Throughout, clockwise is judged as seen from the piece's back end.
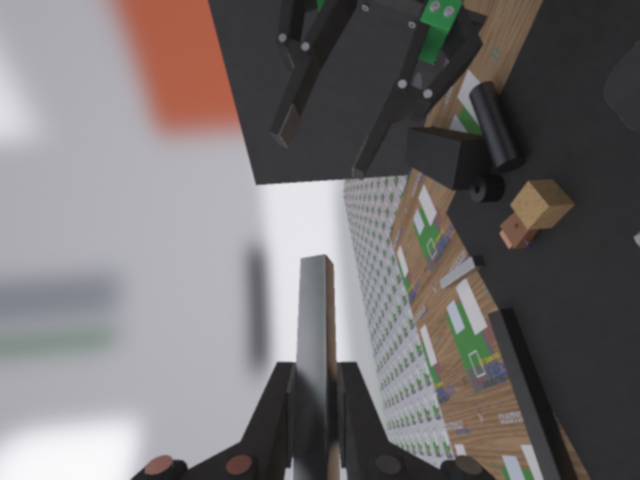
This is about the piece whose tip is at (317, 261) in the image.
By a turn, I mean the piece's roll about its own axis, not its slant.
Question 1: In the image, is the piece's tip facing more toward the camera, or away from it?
Away
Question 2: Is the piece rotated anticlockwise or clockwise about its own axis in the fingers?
Anticlockwise
